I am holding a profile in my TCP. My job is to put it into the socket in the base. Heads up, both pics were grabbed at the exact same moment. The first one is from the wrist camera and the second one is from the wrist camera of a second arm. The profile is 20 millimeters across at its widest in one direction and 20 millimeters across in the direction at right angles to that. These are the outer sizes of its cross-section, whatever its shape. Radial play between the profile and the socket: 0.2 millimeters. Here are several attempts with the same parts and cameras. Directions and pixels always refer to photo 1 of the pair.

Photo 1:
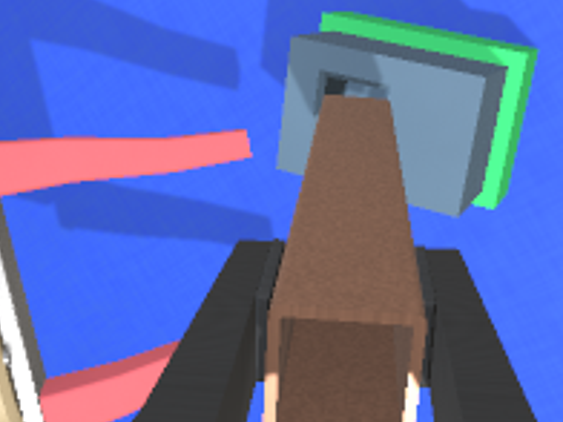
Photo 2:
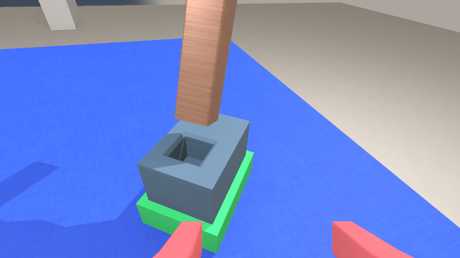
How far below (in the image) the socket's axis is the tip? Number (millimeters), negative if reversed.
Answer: +5

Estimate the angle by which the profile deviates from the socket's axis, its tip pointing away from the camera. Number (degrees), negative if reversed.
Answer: +19

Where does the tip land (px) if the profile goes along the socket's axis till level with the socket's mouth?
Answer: (373, 121)

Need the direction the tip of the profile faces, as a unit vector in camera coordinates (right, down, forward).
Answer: [-0.03, -0.32, 0.95]

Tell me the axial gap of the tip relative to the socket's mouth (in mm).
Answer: 16 mm

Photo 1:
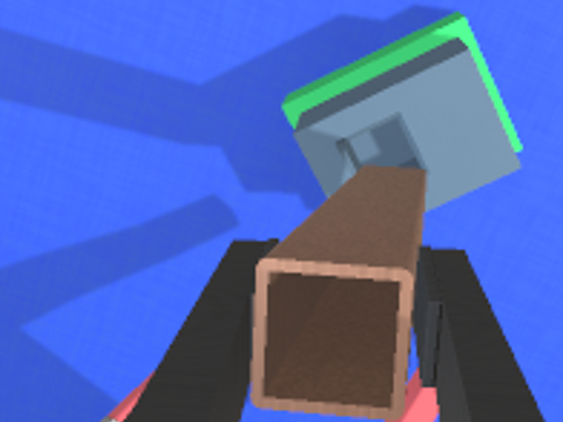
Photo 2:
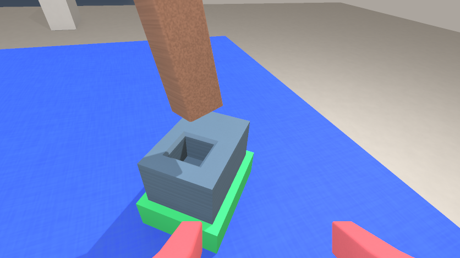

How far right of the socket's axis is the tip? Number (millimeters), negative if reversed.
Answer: +2

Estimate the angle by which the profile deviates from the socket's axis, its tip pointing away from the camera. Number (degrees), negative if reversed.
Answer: +12

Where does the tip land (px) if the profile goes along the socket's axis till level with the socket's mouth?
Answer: (389, 171)

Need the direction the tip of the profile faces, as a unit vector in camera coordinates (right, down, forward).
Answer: [0.07, -0.13, 0.99]

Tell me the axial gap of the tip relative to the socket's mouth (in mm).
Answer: 29 mm

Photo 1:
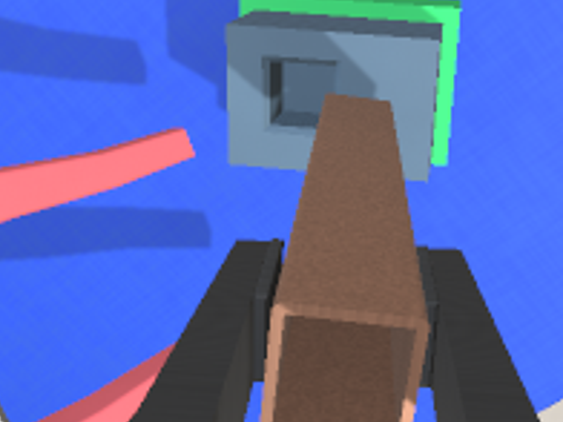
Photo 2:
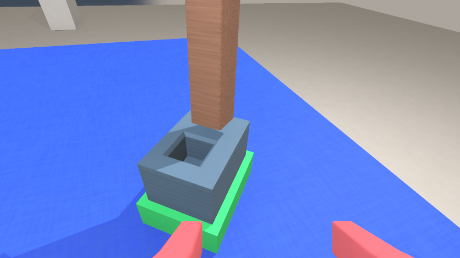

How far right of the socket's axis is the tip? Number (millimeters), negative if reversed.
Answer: +18

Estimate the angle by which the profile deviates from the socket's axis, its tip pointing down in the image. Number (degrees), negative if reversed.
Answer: +3

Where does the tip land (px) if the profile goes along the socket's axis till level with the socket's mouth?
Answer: (359, 120)

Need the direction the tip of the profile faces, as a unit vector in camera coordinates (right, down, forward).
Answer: [-0.03, -0.32, 0.95]

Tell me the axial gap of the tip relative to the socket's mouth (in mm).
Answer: 10 mm

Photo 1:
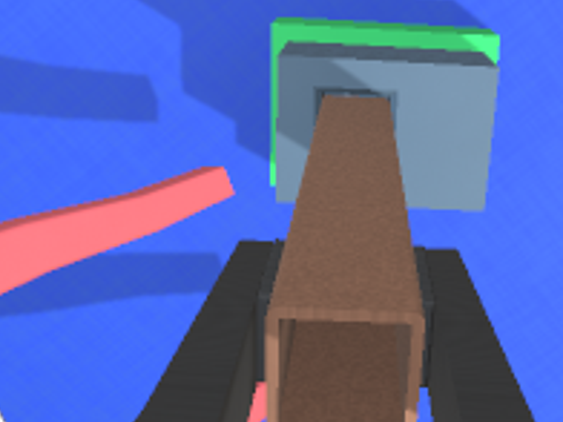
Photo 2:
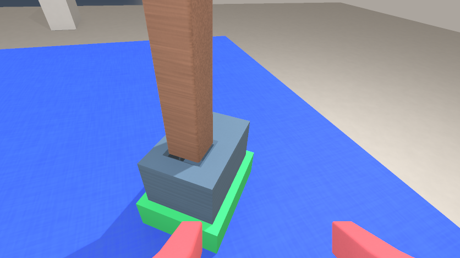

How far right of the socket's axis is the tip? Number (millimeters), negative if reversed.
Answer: 0

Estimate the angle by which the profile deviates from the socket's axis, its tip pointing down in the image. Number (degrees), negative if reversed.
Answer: 0

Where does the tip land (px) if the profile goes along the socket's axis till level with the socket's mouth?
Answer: (354, 129)

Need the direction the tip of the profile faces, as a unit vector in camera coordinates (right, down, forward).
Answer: [-0.03, -0.32, 0.95]

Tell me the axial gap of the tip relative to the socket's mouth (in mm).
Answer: 0 mm
